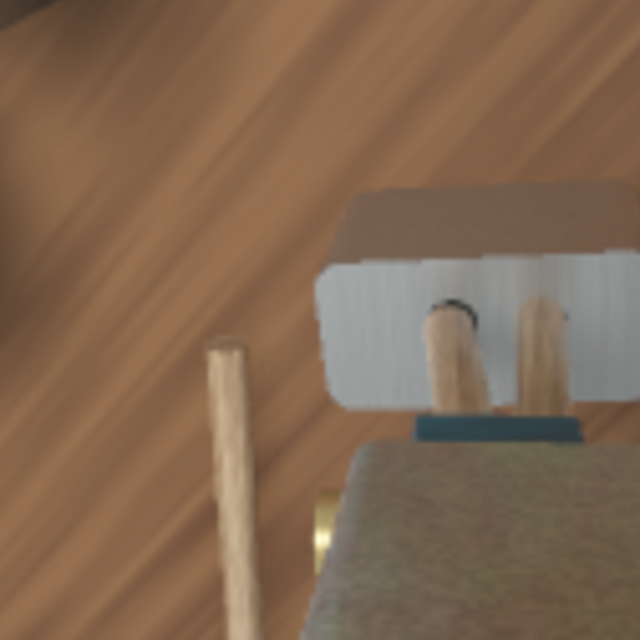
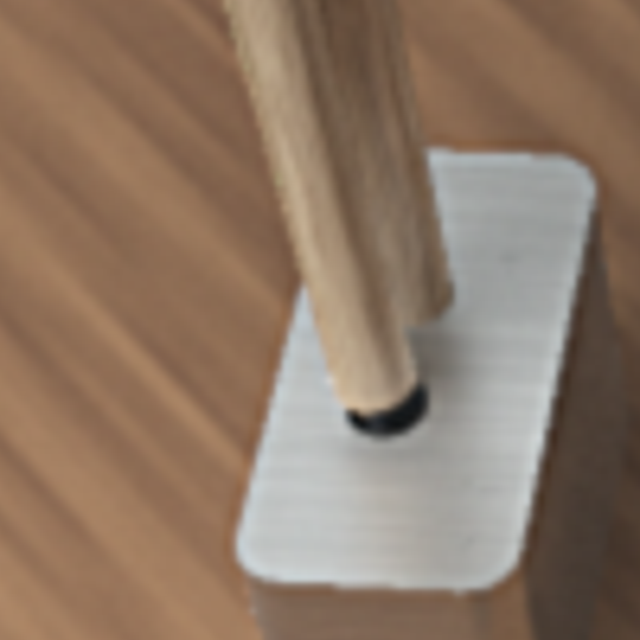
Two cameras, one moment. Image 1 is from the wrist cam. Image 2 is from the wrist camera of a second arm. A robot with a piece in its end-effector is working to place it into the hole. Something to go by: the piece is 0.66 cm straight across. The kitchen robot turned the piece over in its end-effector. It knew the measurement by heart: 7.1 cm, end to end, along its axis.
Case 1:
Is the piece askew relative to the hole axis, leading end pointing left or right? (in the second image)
Right
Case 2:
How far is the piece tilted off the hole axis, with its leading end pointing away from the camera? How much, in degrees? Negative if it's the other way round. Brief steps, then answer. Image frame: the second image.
Leading end at (374, 384)
30 mm back along its center line: (292, 78)
If it were straight, that would be at (314, 114)
The difference has a component of 42.5 px away from the camera
At about 9.46 px/mm, that's 42.5 / 9.46 = 4.5 mm
Its tail end leans asin(4.5 / 30) = 9° that way, so its leading end points toward the camera
Answer: -9
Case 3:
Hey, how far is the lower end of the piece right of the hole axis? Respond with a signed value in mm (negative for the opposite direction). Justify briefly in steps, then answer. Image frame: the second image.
Leading end at (374, 384), hole at (387, 405)
Gap along the axis ≈ 3.0 mm
Pushed straight in, it lands at (380, 408)
Its miss has a component of 7.8 px left
Scale that way ≈ 12.54 px/mm
Offset = 7.8 / 12.54 = 0.6 mm
Answer: -0.6
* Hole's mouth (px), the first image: (452, 323)
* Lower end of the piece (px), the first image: (448, 329)
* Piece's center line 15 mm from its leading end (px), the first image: (456, 372)
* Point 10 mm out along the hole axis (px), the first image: (448, 356)
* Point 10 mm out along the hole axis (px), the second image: (368, 321)
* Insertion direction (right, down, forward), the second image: [0.07, 0.59, 0.80]
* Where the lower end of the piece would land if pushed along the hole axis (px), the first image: (449, 319)
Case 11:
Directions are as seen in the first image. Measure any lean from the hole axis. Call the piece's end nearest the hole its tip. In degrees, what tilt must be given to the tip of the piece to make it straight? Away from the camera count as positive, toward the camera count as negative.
-6°
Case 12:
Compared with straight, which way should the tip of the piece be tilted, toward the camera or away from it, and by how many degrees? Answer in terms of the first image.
Toward the camera, 6°
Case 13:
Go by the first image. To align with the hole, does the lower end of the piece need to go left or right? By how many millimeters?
0.5 mm right
